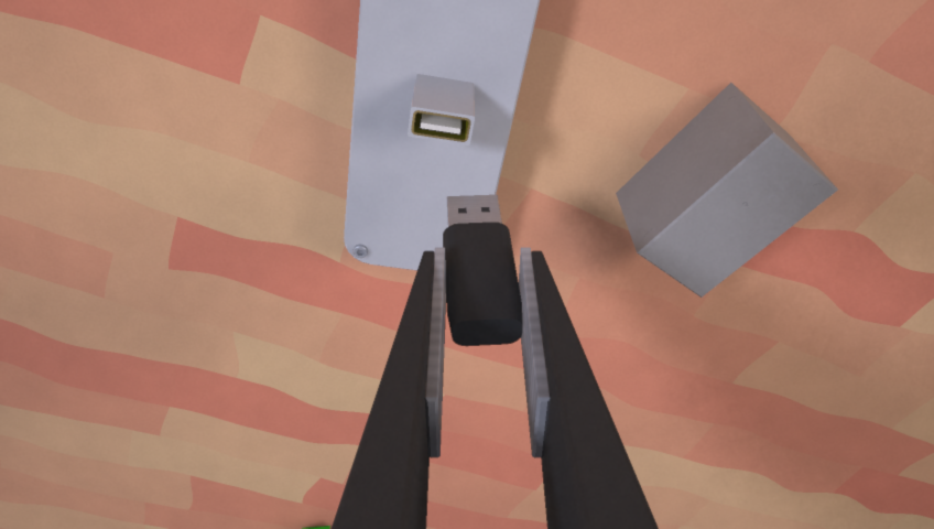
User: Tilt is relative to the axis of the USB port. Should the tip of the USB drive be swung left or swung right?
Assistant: It should be swung right.
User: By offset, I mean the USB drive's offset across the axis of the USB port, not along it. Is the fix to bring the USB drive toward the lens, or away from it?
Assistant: Toward the lens, 14 mm.
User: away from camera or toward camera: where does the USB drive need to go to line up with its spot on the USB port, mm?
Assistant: toward camera, 14 mm
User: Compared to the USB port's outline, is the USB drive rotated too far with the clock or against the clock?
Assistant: against
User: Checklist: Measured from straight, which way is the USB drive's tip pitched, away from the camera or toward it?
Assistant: The tip is pitched 6.7° toward the camera.
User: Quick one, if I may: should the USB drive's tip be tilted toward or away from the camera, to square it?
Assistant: Away
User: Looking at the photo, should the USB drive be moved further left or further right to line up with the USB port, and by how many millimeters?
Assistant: Further left, 8 mm
